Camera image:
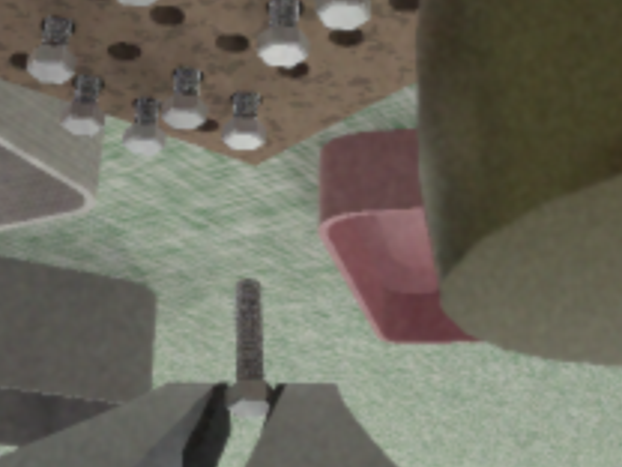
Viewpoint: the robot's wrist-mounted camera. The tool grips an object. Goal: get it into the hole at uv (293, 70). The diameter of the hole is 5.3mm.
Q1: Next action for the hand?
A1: Swing the object's rear end 3° left and 15° to the far side, pivoting on its tip. Move the object 5.4 mm right and 4.2 mm to the near side. Then guide it straight in.
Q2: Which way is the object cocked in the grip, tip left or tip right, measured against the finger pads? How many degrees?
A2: Left, 5°
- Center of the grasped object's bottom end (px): (248,285)
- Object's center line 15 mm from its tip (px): (250,377)
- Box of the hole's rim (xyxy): [276, 61, 310, 78]
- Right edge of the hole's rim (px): (310,70)
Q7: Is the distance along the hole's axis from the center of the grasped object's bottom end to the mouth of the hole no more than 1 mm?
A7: No
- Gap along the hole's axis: 34.0 mm
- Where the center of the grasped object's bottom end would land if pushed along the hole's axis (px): (258,82)
